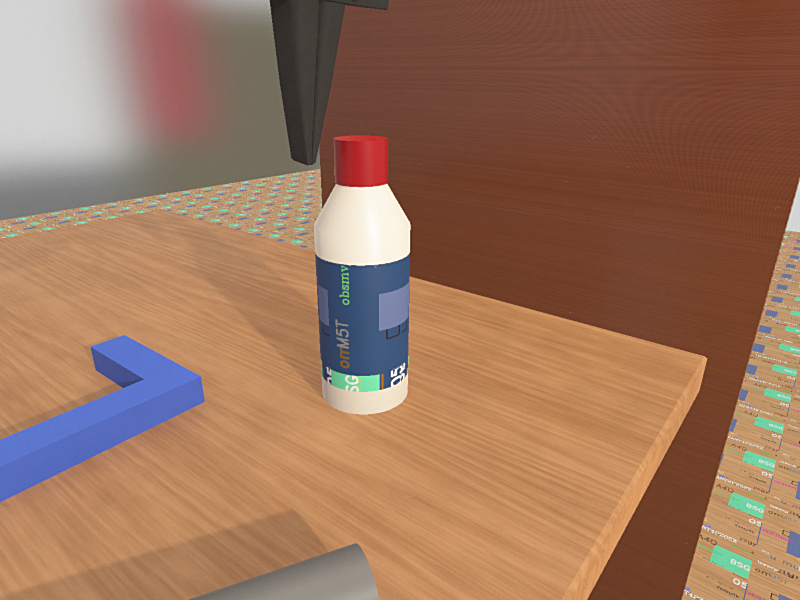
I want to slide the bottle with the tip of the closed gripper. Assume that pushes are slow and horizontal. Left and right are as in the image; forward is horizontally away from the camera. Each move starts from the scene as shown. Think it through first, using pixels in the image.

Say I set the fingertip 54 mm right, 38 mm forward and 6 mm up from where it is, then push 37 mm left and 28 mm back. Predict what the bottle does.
Center of mass: [363, 294]
Path: [411, 142] to [338, 147]
The push is 146 mm up, and the edge of the base is 26 mm past the center of mass.
Tipping takes table friction over about 0.2, and most tables have more.
Answer: It starts to tip over.

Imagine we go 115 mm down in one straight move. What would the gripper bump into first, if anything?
Path of the gripper's tip: [303, 162] to [314, 368]
Height above the table: 140 mm to 25 mm
After 48 mm, a finger hits the bottle at [324, 232].
Answer: The bottle

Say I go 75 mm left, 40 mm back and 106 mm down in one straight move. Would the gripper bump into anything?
Path of the gripper's tip: [303, 162] to [150, 391]
Height above the table: 140 mm to 34 mm
Nothing is in the way.
Answer: No.
